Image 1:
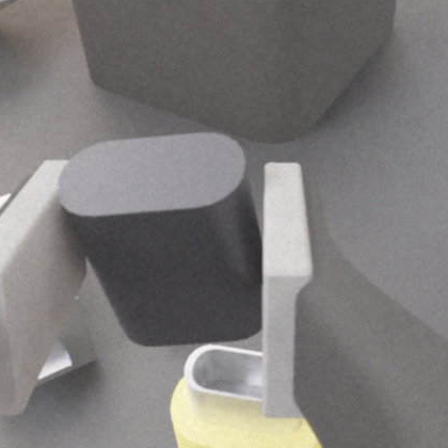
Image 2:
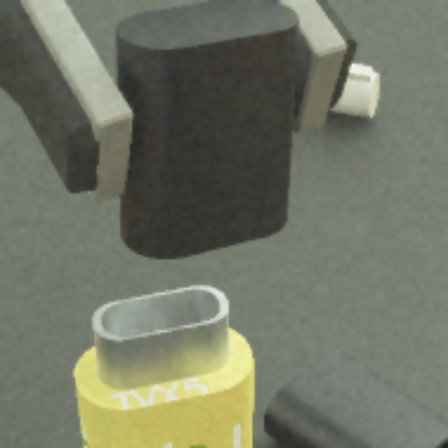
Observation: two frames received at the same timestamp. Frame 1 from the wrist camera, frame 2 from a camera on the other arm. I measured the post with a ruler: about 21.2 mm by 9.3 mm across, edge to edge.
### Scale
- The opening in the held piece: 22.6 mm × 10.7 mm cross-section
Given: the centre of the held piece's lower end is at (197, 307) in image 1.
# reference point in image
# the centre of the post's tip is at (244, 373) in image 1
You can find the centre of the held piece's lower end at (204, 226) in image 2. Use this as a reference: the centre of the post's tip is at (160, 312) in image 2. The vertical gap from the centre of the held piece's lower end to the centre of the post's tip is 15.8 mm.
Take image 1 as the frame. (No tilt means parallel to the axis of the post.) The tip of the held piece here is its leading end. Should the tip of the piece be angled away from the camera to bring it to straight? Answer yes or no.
no
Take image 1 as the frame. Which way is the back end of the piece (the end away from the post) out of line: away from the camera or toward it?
Toward it
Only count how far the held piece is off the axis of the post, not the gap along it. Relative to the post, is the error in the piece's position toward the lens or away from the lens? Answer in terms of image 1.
Away from the lens
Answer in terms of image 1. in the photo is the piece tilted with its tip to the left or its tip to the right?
right
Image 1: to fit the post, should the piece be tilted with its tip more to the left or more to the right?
left
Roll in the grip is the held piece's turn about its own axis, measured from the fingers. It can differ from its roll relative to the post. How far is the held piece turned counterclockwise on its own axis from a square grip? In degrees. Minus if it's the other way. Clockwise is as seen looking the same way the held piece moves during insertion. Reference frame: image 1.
+1
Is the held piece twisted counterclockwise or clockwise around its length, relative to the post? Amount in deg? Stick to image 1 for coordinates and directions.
counterclockwise, 12 degrees
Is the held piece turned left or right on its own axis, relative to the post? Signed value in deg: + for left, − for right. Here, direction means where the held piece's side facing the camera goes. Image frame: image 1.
-12
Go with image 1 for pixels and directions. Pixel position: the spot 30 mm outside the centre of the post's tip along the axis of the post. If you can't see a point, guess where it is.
(231, 260)
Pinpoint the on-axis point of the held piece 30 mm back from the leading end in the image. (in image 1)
(155, 186)
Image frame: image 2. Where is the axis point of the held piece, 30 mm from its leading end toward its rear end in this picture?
(208, 41)
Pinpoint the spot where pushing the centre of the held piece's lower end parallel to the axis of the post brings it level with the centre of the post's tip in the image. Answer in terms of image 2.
(206, 307)
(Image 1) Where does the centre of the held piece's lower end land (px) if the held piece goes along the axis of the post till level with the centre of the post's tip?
(206, 363)
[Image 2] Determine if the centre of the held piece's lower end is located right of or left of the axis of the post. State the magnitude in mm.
right, 7.1 mm
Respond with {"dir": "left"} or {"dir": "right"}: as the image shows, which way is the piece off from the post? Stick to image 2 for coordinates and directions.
{"dir": "right"}
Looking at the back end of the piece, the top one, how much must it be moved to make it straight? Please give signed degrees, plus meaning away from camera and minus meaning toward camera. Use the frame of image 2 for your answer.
-6°
